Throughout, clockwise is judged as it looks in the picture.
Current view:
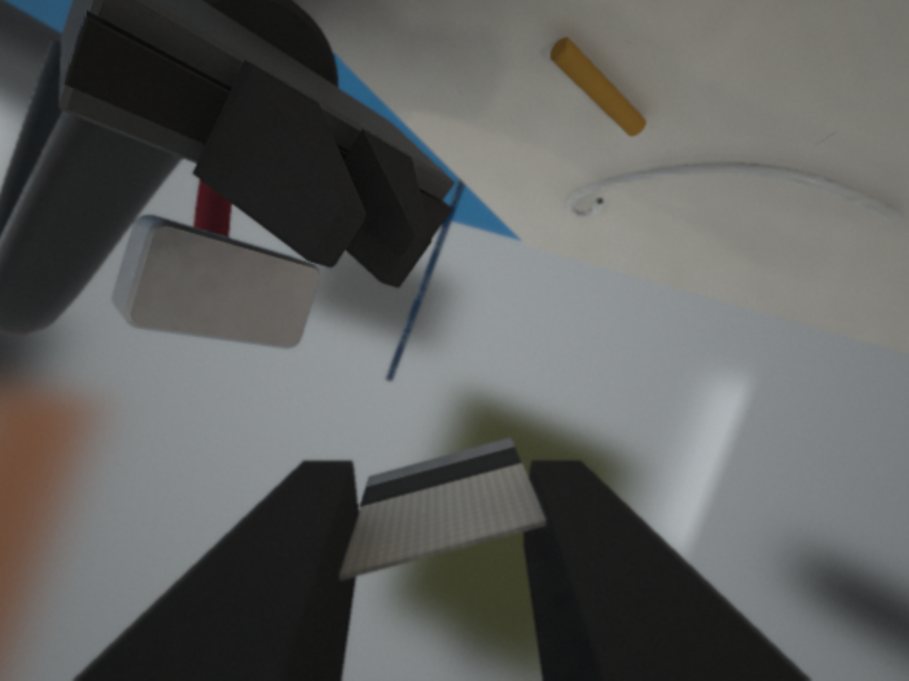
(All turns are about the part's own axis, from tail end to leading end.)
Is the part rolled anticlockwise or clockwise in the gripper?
anticlockwise

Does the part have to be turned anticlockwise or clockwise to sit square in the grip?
clockwise
